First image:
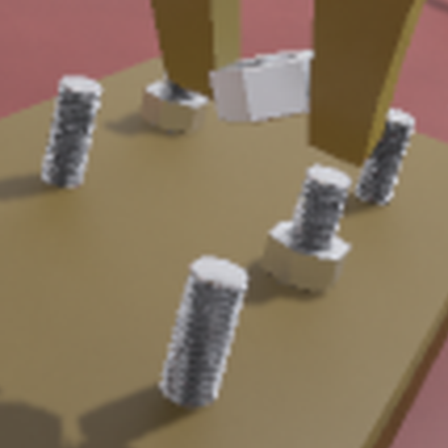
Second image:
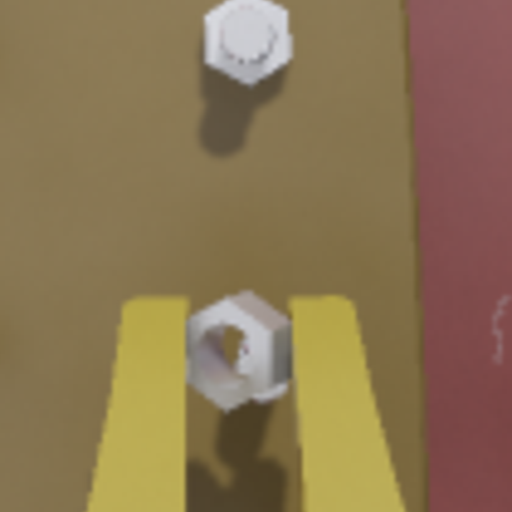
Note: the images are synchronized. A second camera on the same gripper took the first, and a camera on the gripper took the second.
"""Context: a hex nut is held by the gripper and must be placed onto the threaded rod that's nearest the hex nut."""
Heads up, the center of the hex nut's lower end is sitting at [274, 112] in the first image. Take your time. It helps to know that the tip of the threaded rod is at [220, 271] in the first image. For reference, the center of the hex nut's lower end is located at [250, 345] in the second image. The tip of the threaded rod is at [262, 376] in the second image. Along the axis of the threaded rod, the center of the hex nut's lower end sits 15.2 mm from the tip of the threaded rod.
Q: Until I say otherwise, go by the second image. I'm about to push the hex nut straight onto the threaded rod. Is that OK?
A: Not yet. Tilt the hex nut's tail end 26.1 deg right, pivoting on its leading end. Move the hex nut 1.0 mm right and 6.2 mm down in the image. Then push it straight on.

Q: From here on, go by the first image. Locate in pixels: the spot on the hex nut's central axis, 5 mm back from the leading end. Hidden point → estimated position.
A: [265, 62]

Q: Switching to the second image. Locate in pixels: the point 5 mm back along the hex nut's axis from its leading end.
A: [226, 355]

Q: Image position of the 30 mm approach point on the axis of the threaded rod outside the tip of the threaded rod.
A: [257, 441]

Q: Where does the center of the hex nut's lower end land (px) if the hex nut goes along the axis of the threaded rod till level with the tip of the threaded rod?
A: [253, 321]

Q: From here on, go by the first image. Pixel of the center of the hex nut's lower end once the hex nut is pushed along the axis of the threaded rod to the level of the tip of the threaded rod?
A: [236, 249]

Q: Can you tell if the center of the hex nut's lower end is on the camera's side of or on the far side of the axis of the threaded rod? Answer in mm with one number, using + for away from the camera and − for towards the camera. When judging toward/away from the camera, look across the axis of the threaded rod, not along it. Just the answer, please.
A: 6.1

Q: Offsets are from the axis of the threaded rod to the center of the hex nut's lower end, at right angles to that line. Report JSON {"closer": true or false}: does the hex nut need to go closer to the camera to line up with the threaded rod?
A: {"closer": true}
